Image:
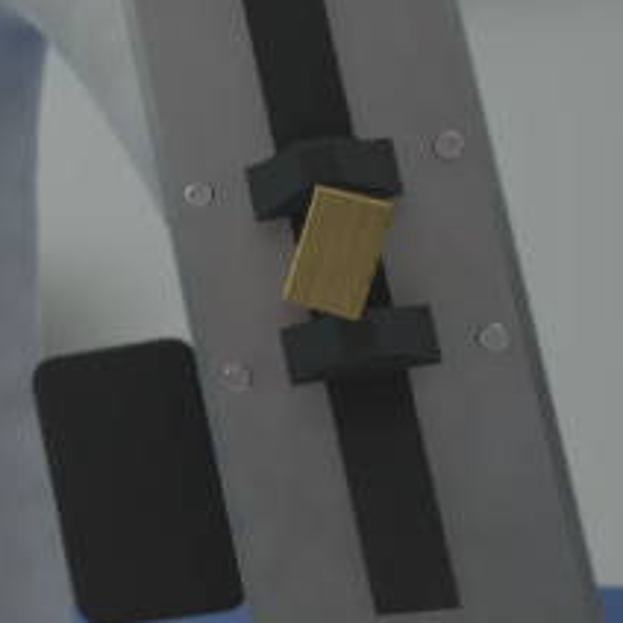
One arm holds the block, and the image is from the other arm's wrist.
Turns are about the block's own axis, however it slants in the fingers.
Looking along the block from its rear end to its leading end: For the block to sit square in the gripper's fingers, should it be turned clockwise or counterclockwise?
clockwise

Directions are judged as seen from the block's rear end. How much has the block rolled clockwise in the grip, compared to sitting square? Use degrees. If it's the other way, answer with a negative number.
-27

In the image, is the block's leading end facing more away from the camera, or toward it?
toward
